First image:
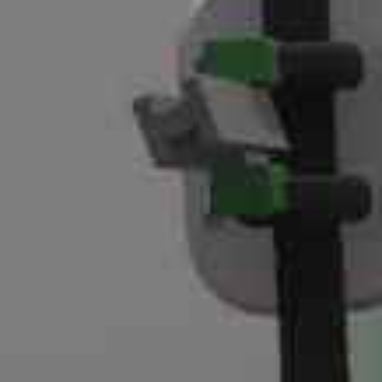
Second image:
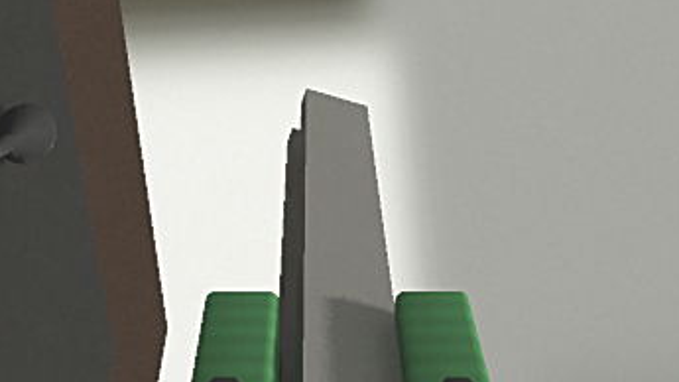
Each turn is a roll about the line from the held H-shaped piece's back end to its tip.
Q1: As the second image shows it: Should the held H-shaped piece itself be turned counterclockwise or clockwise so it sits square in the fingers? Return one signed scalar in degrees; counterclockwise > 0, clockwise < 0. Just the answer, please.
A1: +18

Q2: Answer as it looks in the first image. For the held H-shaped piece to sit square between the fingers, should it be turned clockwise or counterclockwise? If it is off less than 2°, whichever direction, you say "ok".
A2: Clockwise

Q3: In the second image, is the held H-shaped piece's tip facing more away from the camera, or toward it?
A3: Away

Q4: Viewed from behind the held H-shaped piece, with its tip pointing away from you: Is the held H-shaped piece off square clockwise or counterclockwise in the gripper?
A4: Clockwise
